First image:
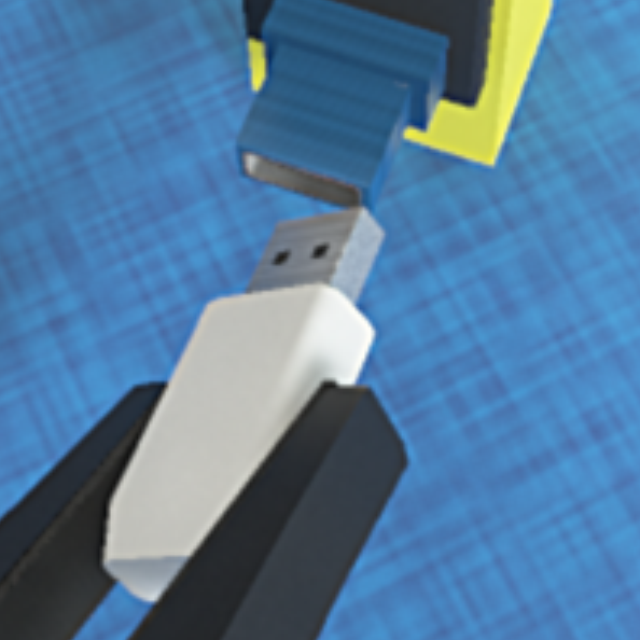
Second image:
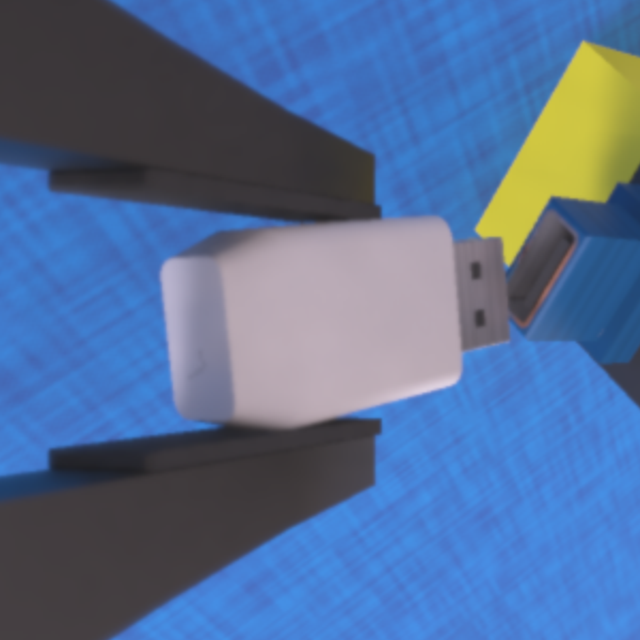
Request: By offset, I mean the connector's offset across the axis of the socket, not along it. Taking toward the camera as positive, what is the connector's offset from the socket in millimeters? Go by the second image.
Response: -3.9 mm

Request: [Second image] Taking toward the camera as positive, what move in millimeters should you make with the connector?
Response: 3.9 mm

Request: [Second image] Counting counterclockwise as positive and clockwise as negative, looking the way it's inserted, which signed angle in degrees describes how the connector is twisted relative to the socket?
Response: 38.8°

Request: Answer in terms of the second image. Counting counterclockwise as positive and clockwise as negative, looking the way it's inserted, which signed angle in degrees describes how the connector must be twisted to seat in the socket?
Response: -38.8°

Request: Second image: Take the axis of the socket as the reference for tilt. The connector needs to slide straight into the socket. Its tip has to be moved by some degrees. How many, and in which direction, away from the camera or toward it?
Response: 8.6 degrees, toward the camera.

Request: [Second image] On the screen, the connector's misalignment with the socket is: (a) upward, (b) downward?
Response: (b) downward

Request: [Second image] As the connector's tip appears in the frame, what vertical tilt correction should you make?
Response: Tip tilted down

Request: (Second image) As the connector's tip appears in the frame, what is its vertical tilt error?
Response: Tip tilted up
